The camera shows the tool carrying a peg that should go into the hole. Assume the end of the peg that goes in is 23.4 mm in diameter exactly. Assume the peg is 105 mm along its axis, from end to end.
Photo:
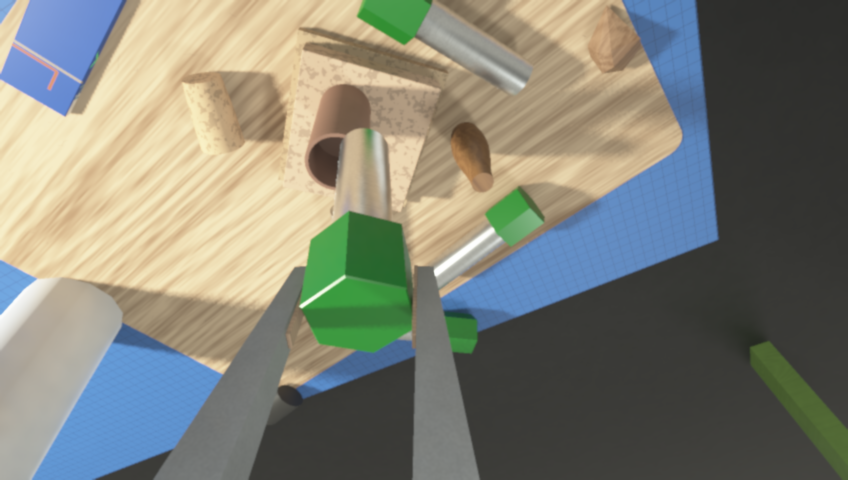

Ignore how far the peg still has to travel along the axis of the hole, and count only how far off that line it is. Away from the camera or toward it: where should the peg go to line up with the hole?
Away from it

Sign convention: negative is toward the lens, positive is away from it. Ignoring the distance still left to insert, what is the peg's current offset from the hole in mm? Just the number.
-9.1

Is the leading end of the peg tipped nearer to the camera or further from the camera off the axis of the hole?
nearer

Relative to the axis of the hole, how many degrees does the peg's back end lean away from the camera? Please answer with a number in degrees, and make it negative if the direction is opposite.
2.9

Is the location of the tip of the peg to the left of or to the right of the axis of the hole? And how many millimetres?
right, 12.6 mm

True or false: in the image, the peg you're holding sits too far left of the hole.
False
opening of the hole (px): (337, 163)
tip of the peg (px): (364, 150)
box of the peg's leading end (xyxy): [340, 128, 388, 171]
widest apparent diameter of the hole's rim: 58 px
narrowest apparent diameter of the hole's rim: 50 px
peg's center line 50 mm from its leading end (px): (363, 212)
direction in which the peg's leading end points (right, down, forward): [-0.09, -0.64, 0.76]
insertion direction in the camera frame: [-0.08, -0.60, 0.79]
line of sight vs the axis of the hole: 27.9°
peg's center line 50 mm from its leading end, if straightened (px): (361, 206)
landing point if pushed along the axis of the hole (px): (364, 149)
